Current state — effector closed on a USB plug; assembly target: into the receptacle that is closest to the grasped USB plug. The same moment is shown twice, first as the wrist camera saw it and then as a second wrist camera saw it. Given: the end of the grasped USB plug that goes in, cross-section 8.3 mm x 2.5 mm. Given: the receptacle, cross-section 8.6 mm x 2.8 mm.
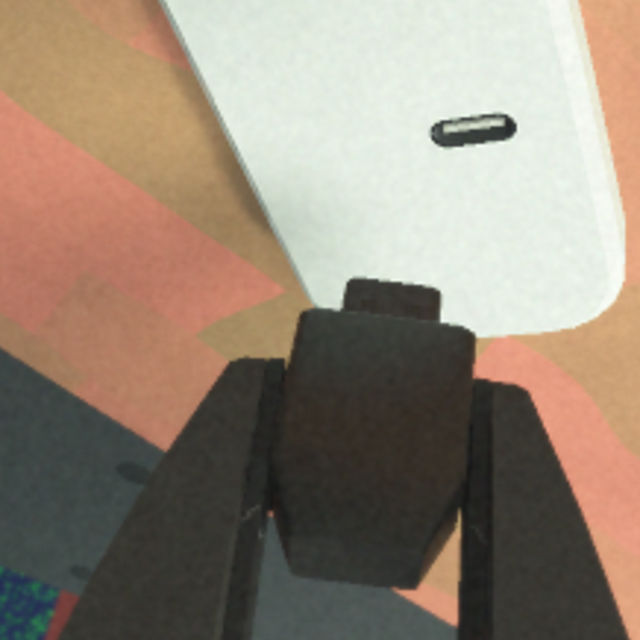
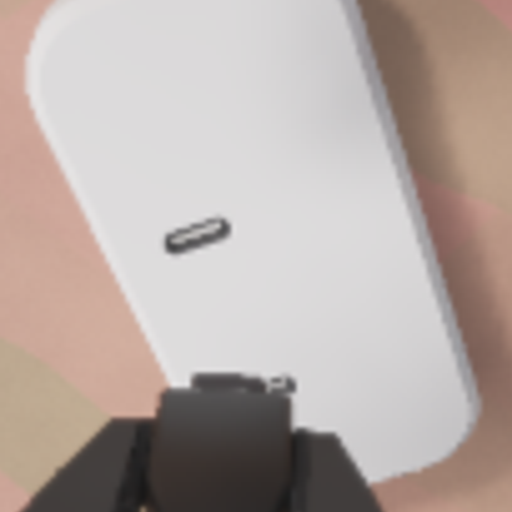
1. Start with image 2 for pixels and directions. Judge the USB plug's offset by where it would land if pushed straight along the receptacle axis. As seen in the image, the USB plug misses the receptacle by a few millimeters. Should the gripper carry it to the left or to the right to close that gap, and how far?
To the left, 3 mm
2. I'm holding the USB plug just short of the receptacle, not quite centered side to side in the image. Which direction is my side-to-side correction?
Leftward.
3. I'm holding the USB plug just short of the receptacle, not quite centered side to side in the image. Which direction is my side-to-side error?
Rightward.
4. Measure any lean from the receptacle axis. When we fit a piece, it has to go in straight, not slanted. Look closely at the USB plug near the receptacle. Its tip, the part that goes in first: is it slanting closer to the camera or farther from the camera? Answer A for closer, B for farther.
A
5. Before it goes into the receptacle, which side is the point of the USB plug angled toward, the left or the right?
It's angled toward the right.
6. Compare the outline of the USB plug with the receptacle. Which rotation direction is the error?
Clockwise
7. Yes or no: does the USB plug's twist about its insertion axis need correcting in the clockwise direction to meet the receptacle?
No
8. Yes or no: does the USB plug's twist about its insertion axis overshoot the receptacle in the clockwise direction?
Yes
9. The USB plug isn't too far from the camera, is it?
Yes, it is.
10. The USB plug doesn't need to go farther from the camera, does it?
No, it doesn't.
